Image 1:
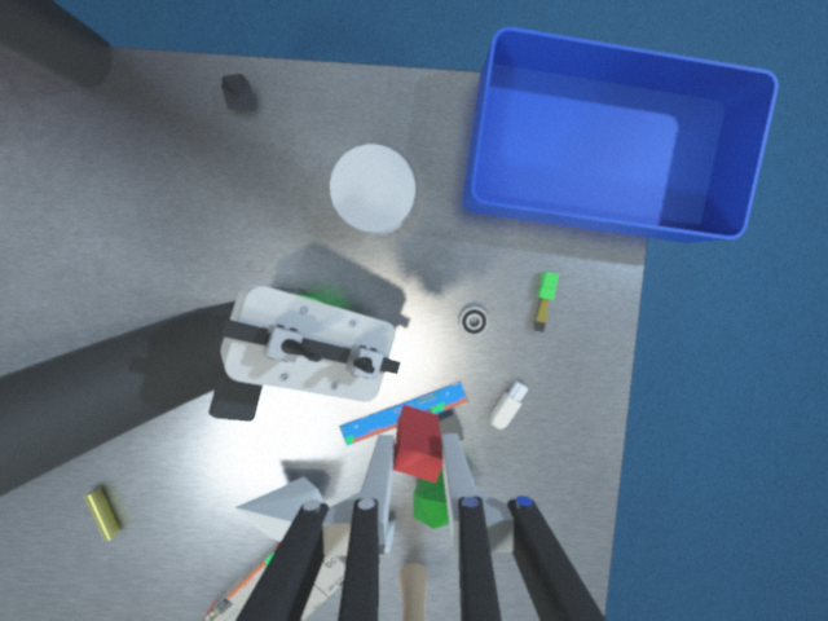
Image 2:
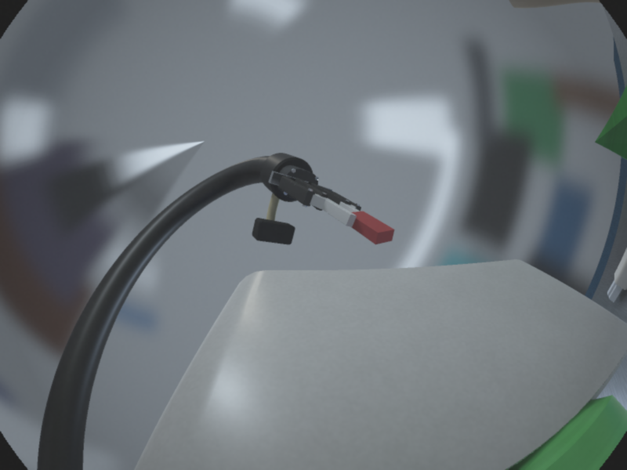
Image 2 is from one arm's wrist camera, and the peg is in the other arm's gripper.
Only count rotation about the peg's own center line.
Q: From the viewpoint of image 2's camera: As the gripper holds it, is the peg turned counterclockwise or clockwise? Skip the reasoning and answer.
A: Counterclockwise

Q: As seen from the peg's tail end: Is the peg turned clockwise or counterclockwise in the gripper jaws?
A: Clockwise
